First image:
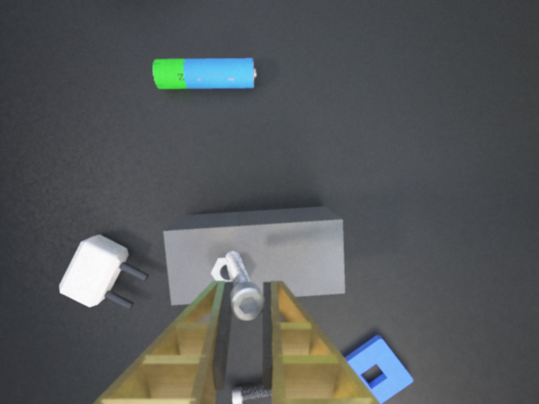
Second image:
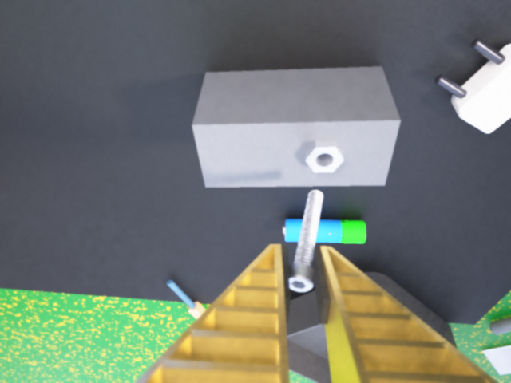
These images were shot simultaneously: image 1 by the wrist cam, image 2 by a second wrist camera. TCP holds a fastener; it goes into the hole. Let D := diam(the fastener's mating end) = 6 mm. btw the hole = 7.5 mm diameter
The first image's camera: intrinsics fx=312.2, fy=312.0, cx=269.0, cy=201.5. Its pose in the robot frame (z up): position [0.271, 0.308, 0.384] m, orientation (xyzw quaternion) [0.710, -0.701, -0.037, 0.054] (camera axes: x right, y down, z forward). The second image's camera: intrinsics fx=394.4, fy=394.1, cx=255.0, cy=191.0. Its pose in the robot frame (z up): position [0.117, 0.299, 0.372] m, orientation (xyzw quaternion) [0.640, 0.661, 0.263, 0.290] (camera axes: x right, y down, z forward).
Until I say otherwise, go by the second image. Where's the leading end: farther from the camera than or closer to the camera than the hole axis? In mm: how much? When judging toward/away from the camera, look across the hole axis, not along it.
9 mm farther

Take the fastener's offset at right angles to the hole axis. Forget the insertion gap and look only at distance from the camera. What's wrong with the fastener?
Too far from the camera.

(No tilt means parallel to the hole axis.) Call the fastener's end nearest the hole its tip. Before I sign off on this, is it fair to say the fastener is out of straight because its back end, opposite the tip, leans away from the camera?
No

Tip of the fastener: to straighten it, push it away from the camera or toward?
Toward

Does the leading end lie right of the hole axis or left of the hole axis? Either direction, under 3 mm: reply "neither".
Left

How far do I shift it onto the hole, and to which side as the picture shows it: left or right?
5 mm to the right

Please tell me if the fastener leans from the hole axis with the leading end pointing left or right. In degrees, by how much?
11° right
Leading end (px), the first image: [232, 257]
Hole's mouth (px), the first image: [228, 272]
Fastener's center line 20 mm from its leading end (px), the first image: [238, 275]
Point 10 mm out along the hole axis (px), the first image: [225, 280]
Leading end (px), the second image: [315, 194]
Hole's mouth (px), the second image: [324, 160]
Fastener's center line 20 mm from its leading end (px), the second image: [308, 232]
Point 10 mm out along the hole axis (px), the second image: [326, 177]
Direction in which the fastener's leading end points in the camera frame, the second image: [0.24, -0.70, 0.68]
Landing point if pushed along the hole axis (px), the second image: [314, 177]
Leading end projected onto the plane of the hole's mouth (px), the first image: [234, 250]

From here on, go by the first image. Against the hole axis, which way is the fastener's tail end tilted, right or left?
Right

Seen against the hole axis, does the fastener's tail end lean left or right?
Right

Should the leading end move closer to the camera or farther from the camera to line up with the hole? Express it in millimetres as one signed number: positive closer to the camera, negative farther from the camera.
-10
